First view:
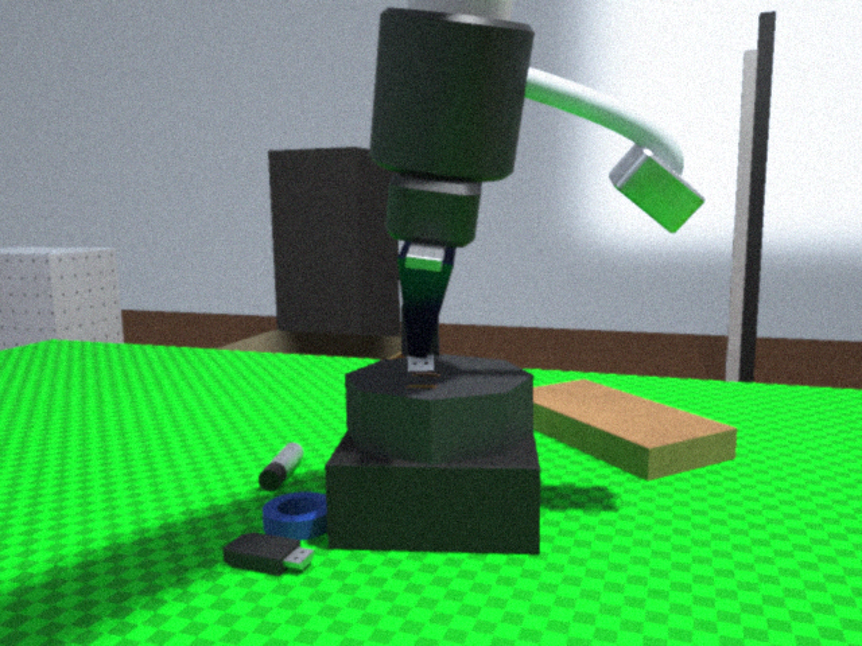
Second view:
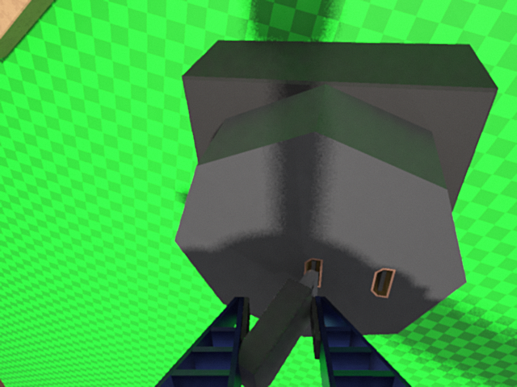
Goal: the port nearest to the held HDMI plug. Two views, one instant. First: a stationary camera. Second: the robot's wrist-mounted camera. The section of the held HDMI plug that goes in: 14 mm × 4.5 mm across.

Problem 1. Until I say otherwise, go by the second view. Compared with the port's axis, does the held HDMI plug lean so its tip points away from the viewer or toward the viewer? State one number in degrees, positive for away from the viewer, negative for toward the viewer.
-4
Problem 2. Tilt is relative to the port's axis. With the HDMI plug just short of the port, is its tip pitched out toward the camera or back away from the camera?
Out toward the camera
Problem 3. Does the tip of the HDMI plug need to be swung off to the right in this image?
No.
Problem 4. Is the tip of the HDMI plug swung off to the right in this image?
Yes.
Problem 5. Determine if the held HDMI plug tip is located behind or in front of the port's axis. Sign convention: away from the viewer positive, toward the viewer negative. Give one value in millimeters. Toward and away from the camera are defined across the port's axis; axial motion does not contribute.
2
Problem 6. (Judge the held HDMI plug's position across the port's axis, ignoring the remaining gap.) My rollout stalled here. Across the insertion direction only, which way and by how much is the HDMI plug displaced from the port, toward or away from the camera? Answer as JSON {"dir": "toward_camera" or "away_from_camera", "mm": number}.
{"dir": "away_from_camera", "mm": 2}
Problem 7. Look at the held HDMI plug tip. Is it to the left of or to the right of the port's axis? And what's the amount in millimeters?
0 mm
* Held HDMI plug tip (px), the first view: [421, 371]
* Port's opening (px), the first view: [425, 375]
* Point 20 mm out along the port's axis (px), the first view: [425, 339]
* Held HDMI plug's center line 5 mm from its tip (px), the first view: [420, 362]
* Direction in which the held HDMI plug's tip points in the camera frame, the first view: [0.02, 0.98, -0.21]
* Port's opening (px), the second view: [312, 272]
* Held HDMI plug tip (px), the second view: [312, 281]
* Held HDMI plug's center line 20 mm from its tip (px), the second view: [284, 323]
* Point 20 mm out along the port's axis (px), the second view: [305, 320]
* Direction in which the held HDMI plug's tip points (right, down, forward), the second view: [0.57, -0.57, 0.60]
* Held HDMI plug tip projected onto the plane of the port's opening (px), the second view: [313, 277]
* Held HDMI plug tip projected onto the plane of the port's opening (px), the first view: [421, 375]
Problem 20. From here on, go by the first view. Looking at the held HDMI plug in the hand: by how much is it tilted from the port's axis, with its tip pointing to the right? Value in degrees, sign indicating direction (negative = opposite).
0
